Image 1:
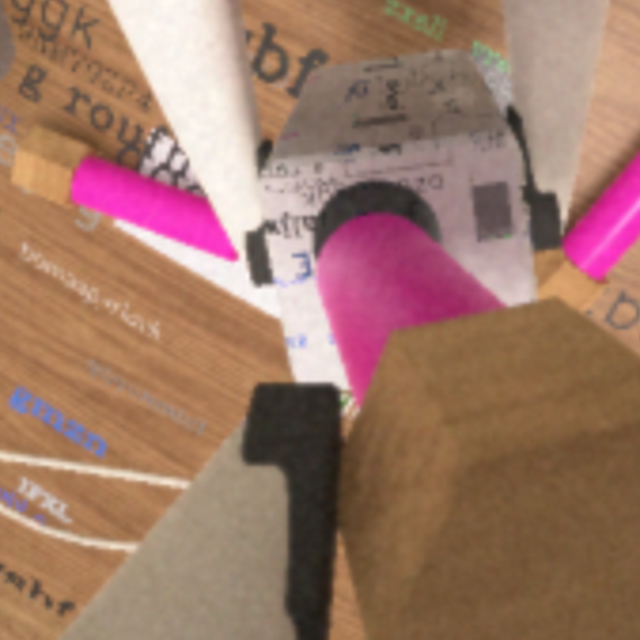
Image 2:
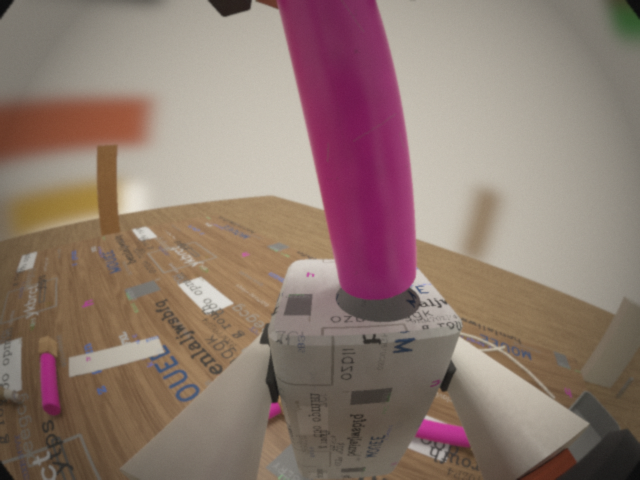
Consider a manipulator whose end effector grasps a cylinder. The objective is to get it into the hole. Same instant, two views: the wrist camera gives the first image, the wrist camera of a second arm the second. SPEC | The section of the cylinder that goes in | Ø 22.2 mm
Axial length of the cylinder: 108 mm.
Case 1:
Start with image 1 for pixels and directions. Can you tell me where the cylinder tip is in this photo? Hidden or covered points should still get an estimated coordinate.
(377, 273)
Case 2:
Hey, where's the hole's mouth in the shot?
(376, 241)
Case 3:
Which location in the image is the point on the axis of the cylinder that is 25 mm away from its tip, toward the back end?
(400, 308)
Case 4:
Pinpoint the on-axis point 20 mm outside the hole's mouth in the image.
(374, 285)
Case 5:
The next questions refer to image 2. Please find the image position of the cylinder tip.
(377, 277)
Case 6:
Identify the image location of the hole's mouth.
(378, 297)
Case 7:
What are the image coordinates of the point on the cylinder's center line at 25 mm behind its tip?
(367, 191)
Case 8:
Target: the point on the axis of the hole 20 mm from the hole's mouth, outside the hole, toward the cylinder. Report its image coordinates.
(383, 225)
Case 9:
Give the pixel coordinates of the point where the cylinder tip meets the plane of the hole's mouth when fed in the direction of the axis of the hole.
(376, 289)
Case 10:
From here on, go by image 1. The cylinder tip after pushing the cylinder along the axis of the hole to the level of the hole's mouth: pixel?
(377, 265)
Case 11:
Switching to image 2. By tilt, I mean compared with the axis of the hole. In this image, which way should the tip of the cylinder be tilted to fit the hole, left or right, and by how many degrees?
Left, 8 degrees
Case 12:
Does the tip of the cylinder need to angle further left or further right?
Further left
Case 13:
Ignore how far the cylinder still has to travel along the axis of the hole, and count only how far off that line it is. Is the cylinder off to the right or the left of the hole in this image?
The left
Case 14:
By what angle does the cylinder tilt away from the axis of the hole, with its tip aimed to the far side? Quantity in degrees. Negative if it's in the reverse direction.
11
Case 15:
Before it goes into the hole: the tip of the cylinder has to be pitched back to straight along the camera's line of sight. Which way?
Toward the lens
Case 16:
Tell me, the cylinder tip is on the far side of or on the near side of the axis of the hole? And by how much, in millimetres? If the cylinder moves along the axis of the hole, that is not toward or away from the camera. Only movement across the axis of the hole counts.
4.6 mm to the far side
